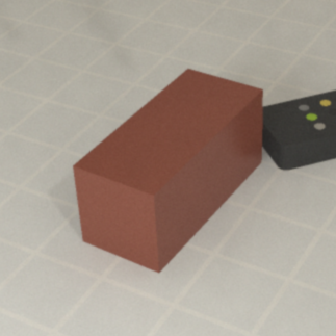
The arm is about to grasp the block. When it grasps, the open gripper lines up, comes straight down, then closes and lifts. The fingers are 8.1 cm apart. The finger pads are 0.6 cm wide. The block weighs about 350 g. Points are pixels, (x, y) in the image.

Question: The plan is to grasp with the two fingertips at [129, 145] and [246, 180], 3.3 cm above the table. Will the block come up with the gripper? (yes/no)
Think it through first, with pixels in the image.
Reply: Way in: clear.
The fingers overlap it by 2.4 cm from their tips.
Width at the pads: 5.5 cm
Once gripped, the pads press on it head-on.
Weight: about 350 g
Center of mass: [174, 164], 0.1 cm horizontally from the middle of where it's gripped
The pads can hold that.
Answer: yes
